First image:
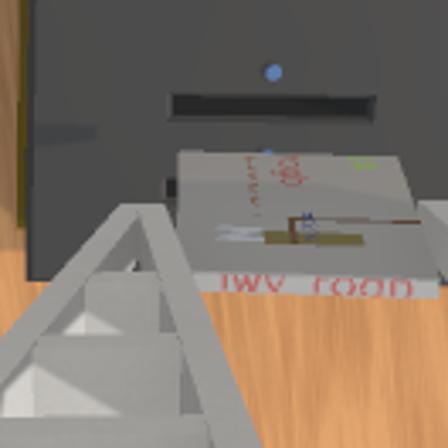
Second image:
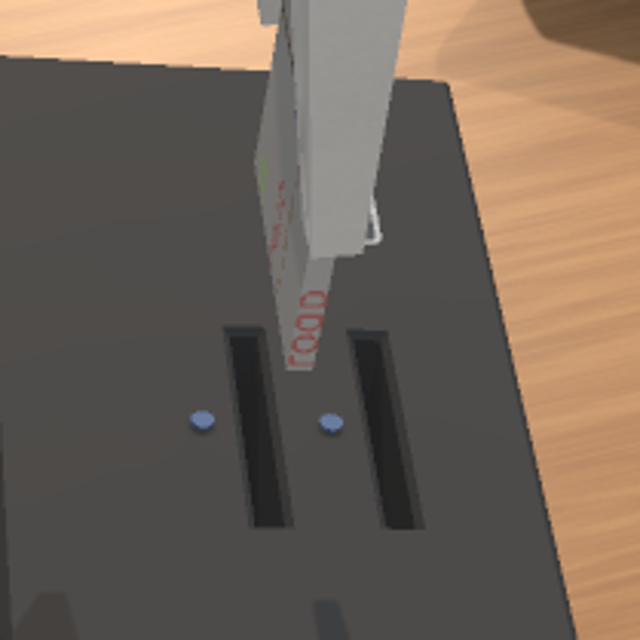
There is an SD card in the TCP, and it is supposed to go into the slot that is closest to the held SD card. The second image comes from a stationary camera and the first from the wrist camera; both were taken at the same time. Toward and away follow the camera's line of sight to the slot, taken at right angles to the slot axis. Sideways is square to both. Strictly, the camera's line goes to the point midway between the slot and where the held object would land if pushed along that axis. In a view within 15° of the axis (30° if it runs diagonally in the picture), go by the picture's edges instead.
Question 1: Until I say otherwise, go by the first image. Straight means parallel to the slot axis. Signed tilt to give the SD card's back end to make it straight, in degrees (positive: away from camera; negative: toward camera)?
+4°
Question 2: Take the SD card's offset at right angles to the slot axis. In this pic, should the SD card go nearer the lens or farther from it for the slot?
Farther
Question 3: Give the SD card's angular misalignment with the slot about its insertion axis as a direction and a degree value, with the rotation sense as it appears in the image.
anticlockwise 2 deg
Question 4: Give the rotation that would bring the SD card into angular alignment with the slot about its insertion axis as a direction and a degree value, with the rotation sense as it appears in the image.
clockwise 2 deg
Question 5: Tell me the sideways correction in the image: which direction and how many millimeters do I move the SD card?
Right, 1 mm
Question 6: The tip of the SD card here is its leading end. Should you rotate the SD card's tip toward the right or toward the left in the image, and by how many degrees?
Toward the left, 5°
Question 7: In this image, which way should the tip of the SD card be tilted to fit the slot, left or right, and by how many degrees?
Left, 5 degrees
